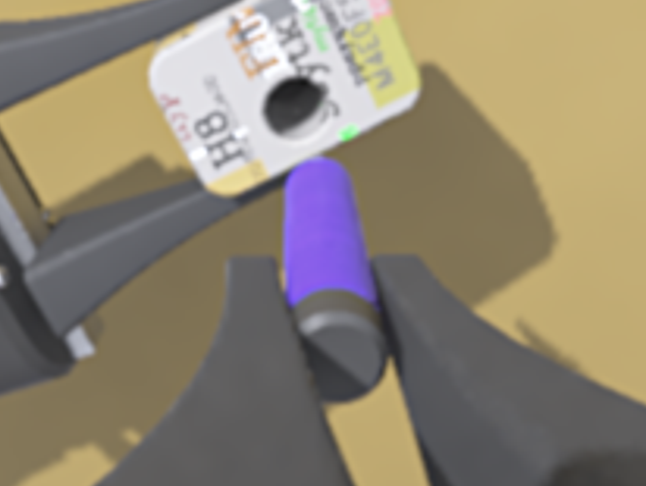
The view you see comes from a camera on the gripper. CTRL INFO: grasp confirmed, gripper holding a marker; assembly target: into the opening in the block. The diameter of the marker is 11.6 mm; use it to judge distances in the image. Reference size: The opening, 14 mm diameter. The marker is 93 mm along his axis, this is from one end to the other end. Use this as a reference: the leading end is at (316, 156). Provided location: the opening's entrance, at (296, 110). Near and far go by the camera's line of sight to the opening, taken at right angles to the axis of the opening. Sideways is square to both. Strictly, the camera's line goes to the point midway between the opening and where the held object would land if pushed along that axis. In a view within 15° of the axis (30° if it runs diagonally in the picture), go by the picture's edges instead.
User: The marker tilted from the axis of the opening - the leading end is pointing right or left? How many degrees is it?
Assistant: 4 degrees right
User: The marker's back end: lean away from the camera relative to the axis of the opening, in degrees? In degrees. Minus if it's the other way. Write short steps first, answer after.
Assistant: If it were straight, the marker would be seen about 18° from end-on
It's seen about 14° from end-on
Its back end leans 18 - 14 = 4° closer to the camera, so its leading end points farther from the camera
Final answer: -4
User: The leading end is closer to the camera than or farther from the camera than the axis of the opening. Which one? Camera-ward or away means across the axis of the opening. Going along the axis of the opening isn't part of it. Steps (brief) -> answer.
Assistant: Leading end at (316, 156), opening at (296, 110)
Gap along the axis ≈ 12.9 mm
Pushed straight in, it lands at (308, 139)
Its miss has a component of 31.1 px farther from the camera
Scale that way ≈ 4.49 px/mm
Offset = 31.1 / 4.49 = 6.9 mm
Final answer: farther
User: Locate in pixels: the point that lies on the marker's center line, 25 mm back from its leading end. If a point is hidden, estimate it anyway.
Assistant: (319, 191)
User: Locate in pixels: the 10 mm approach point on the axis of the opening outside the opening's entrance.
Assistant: (302, 122)
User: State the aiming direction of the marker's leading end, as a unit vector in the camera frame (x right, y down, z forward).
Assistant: [0.09, -0.35, 0.93]
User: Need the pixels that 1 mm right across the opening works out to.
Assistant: 4.7
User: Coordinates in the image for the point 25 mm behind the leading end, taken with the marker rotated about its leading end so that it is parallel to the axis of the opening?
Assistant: (333, 197)
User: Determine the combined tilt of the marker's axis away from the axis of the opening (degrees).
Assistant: 6
